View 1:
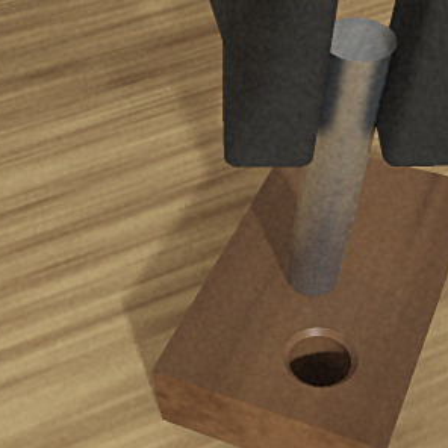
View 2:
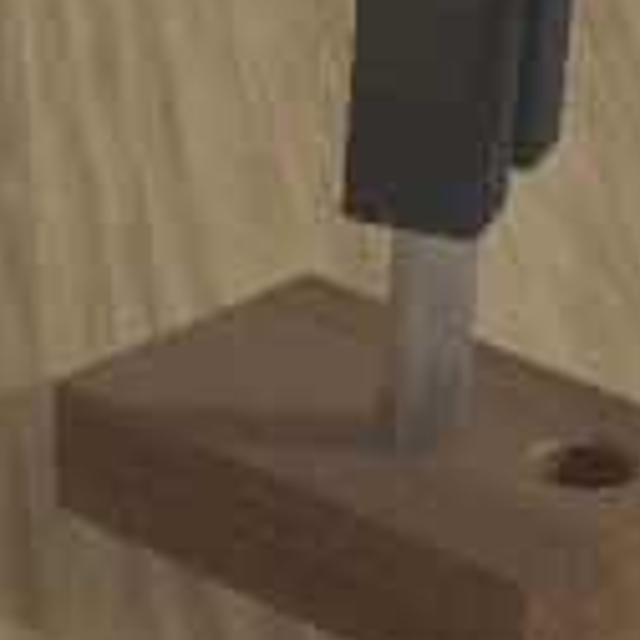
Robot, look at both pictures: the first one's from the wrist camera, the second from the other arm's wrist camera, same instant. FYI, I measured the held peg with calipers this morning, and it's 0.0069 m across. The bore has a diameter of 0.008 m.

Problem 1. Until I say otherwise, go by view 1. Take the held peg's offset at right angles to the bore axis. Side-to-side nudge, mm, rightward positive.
2.7 mm
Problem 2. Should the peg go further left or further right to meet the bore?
right
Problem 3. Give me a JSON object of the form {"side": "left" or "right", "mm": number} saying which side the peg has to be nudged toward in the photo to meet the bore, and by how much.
{"side": "right", "mm": 2.7}
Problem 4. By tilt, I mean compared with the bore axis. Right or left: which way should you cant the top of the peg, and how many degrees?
Left, 2 degrees
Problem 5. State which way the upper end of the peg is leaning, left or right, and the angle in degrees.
Right, 2 degrees
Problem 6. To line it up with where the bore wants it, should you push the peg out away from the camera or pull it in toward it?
Pull in
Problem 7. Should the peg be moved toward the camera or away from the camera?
toward the camera
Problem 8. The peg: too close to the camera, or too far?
Too far
